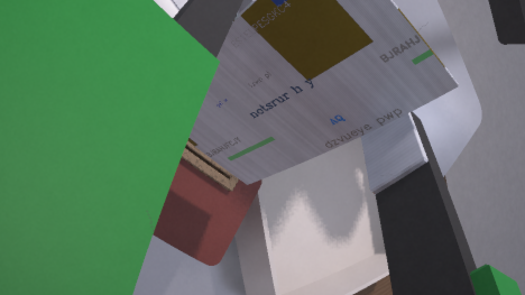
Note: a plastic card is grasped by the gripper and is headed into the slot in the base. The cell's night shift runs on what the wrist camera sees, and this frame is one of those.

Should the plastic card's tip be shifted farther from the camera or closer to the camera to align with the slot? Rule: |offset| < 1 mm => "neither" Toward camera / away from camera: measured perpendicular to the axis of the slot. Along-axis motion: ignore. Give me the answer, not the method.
neither

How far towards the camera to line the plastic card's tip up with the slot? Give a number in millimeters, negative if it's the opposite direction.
0

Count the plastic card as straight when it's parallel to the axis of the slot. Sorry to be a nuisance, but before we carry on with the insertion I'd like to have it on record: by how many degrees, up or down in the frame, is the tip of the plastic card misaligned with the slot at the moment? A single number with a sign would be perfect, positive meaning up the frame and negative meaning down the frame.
-14°

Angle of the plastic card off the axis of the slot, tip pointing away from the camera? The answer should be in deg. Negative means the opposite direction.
-16

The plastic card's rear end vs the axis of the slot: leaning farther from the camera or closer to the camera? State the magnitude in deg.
farther, 16°

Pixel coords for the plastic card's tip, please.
[191, 143]

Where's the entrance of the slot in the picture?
[177, 140]

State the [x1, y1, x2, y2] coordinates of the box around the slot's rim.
[123, 96, 229, 178]

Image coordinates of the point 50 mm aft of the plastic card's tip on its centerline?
[292, 84]

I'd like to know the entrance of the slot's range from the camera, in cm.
15.0 cm

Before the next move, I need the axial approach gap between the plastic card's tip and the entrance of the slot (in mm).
15 mm

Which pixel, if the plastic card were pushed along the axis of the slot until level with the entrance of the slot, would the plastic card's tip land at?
[178, 144]

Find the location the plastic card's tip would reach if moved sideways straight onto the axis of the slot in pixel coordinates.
[190, 138]

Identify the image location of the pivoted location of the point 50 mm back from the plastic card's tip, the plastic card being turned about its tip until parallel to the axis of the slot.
[264, 135]
